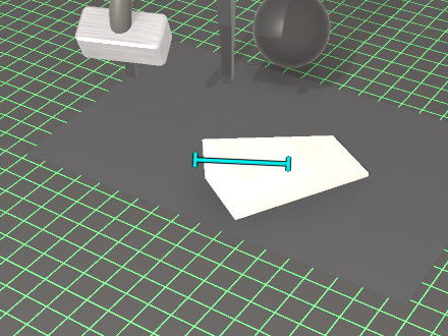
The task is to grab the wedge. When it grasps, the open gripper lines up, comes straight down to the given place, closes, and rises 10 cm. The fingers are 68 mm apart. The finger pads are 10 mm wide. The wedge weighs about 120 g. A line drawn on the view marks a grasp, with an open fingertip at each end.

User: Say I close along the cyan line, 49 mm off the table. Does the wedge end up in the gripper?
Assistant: No
